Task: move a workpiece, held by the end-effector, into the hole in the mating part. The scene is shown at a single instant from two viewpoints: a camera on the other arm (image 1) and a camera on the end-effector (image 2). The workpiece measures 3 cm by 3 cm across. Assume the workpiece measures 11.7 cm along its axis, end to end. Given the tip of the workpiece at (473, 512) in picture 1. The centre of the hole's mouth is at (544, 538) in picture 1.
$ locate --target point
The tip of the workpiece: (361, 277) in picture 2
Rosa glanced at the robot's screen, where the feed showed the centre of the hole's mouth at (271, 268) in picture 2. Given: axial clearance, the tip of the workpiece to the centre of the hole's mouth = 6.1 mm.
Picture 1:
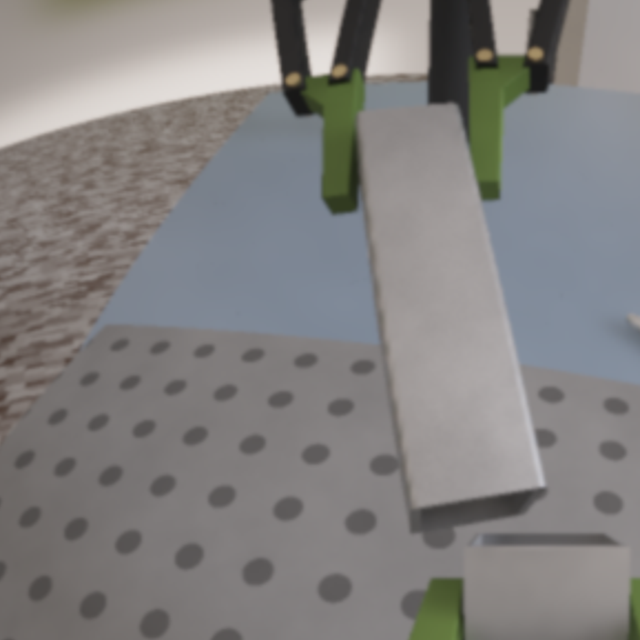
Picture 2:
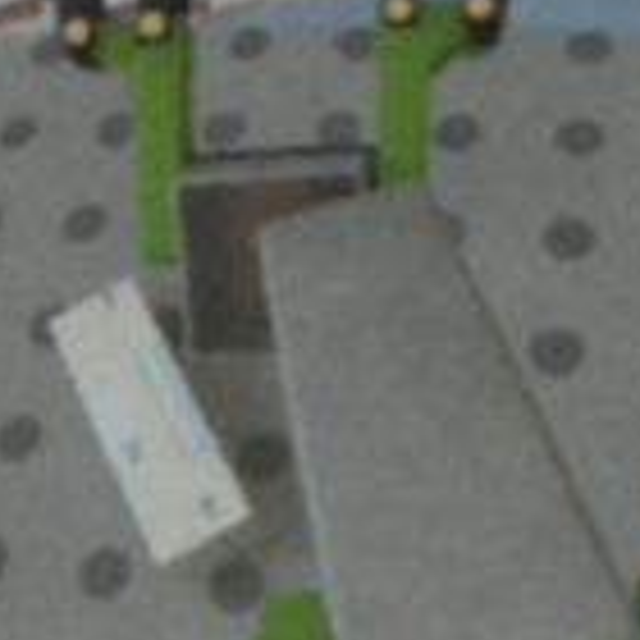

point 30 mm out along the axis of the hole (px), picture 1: (544, 408)
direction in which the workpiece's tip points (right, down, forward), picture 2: [-0.20, -0.57, 0.80]
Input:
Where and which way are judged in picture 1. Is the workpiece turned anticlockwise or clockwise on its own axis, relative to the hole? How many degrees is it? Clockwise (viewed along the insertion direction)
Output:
anticlockwise, 12 degrees
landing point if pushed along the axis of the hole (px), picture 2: (364, 269)
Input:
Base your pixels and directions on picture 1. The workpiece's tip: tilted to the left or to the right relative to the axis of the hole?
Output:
right
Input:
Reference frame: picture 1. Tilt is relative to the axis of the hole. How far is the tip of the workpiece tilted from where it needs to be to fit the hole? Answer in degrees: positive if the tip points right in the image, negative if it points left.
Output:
+11°
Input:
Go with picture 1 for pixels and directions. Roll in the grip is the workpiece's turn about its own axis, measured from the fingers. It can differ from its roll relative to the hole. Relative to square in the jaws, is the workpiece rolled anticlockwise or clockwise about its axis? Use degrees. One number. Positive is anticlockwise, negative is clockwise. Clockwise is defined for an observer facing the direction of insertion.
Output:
11
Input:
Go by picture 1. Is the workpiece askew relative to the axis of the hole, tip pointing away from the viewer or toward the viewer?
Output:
toward
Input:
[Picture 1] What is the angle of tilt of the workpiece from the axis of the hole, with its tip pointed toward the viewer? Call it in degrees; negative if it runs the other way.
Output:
14
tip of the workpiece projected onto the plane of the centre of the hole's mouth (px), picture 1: (473, 538)
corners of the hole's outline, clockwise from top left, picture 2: (178, 186), (354, 176), (364, 349), (193, 356)
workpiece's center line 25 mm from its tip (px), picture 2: (384, 345)
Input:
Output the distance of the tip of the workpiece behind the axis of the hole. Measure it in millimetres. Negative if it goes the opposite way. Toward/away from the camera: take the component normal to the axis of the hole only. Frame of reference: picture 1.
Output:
1.4
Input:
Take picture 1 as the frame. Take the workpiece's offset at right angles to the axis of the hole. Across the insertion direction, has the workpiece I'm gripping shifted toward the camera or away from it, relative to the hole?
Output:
It has shifted away from the camera.
